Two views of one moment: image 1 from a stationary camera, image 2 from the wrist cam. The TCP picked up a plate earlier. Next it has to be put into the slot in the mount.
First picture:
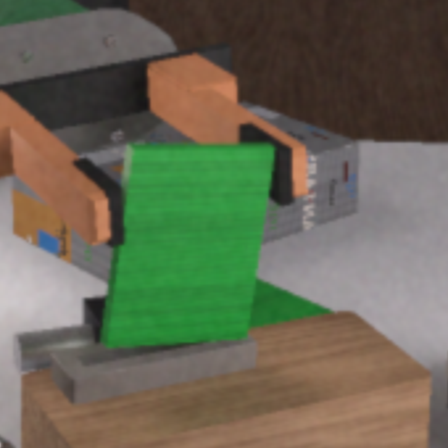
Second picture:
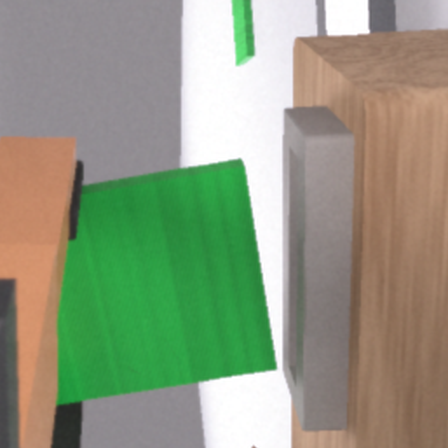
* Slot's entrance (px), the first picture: (155, 347)
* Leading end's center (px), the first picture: (174, 340)
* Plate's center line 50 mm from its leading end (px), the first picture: (195, 194)
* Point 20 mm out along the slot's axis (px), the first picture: (155, 290)
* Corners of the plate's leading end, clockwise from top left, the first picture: (100, 341), (239, 332), (247, 339), (106, 348)
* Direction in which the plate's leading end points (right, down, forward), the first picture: [-0.14, 0.98, 0.17]
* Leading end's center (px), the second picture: (260, 265)
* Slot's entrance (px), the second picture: (292, 268)
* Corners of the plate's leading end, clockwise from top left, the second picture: (241, 157), (245, 165), (278, 370), (273, 356)
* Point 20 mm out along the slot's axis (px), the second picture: (198, 273)
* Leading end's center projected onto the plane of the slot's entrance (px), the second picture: (284, 264)
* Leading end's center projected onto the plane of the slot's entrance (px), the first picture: (174, 355)
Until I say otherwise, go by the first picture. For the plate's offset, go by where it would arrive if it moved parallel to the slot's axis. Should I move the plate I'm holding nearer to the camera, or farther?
I should move it farther.
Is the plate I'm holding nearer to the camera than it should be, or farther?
It's nearer than it should be.
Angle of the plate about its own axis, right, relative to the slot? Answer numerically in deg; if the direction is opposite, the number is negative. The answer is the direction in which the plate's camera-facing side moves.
0
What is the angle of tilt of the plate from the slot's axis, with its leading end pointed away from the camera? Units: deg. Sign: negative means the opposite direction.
-3
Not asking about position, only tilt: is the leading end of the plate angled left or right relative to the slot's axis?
Left
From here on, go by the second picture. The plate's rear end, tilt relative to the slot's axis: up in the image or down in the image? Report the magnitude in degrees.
Down, 7°
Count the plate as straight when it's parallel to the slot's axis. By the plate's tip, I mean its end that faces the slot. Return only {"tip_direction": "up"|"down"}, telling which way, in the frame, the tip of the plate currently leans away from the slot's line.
{"tip_direction": "up"}
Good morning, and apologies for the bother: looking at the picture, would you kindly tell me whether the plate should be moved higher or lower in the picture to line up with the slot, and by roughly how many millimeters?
Lower, by 0.9 mm
